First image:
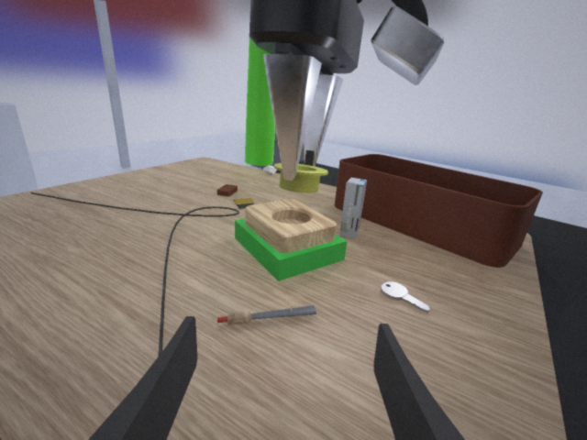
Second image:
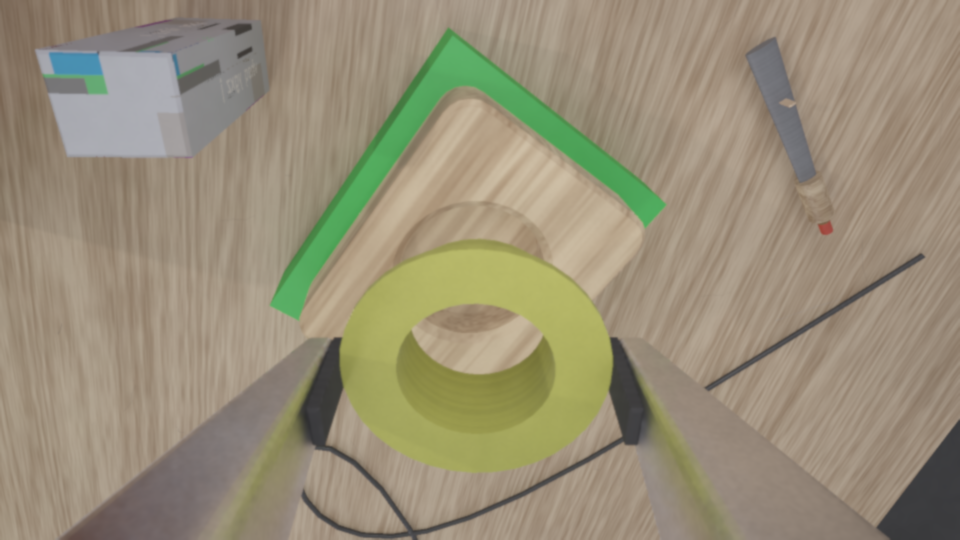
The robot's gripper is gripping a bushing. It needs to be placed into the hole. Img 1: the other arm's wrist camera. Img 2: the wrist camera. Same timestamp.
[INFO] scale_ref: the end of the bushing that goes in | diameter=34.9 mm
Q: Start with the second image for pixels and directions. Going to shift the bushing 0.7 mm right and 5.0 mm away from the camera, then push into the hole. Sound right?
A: Not yet. Swing the bushing's tail end 6.4 degrees right and 2.3 degrees away from the camera, pivoting on its leading end. Then make that move, and guide it straight in.
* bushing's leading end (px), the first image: (298, 188)
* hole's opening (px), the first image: (291, 215)
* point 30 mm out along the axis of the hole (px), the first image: (293, 183)
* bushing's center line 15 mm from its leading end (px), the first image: (300, 171)
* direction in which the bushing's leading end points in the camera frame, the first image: [-0.12, 0.95, 0.30]
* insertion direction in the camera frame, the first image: [-0.06, 0.92, 0.40]
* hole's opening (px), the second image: (473, 277)
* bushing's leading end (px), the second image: (477, 318)
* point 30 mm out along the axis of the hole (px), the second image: (486, 348)
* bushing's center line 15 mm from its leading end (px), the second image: (476, 362)
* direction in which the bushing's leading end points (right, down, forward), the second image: [0.02, -0.45, 0.89]
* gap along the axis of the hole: 26.2 mm
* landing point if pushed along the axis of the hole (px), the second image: (467, 259)
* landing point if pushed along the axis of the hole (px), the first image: (296, 215)
